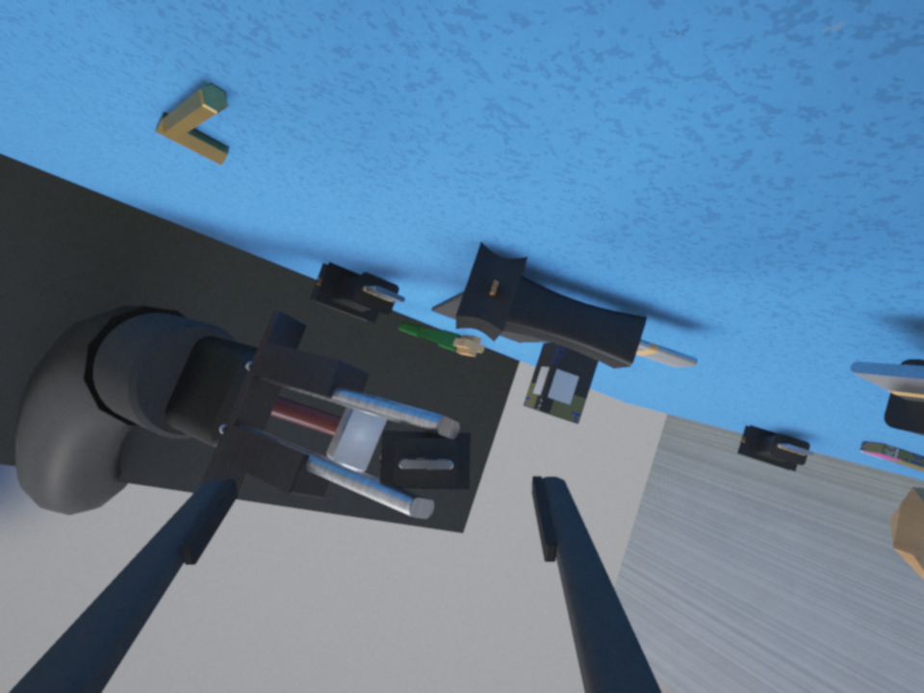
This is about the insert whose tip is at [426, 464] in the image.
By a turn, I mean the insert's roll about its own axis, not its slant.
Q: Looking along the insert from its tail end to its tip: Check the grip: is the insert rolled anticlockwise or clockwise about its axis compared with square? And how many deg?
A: Clockwise, 17°
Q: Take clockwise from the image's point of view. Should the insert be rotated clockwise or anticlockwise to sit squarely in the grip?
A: Clockwise
